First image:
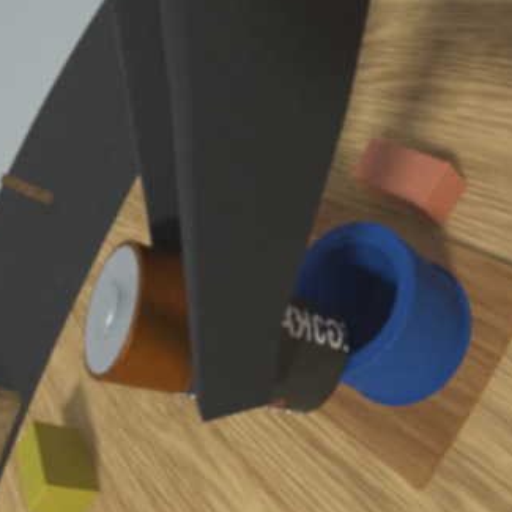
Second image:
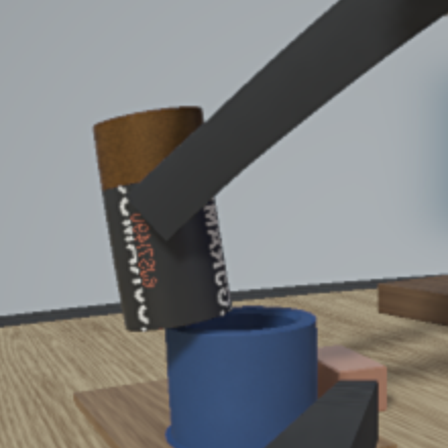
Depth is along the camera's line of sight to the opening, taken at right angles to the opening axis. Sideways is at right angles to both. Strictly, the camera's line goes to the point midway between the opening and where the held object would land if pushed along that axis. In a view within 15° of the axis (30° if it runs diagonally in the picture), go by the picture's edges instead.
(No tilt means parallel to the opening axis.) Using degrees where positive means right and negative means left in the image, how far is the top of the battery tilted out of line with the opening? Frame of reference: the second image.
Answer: -8°
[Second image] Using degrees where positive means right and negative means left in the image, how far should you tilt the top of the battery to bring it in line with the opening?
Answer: 8°
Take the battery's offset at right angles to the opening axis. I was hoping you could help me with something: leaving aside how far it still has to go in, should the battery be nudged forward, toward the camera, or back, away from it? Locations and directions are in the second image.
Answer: back
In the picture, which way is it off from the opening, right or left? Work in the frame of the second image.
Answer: left
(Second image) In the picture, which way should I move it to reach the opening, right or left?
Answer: right
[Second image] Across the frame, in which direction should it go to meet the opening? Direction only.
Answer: right
